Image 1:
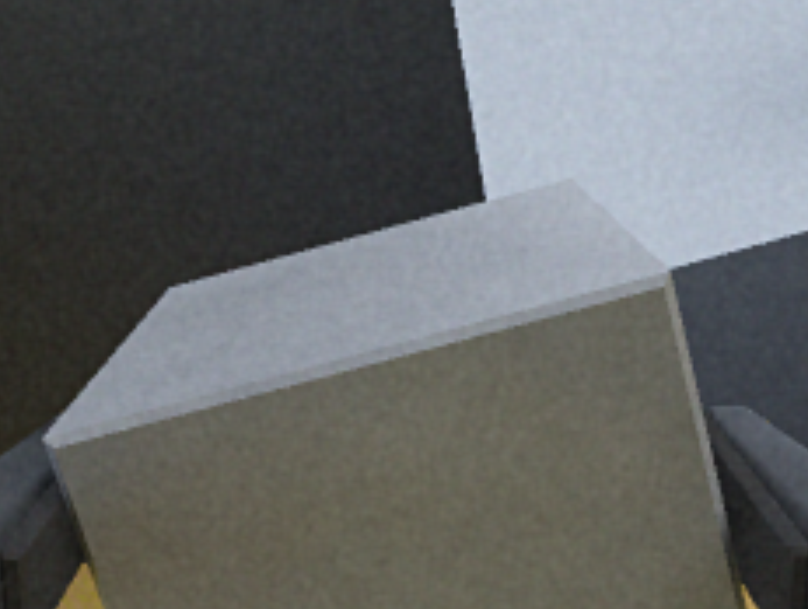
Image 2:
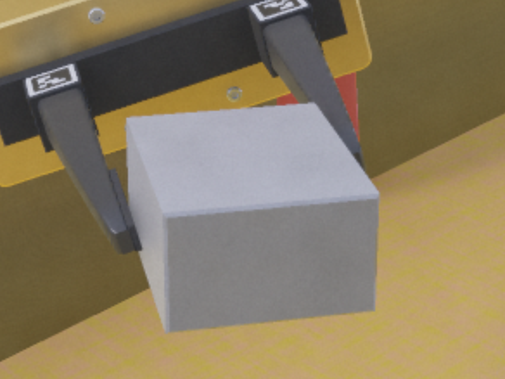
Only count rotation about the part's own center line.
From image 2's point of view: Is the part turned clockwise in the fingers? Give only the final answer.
yes
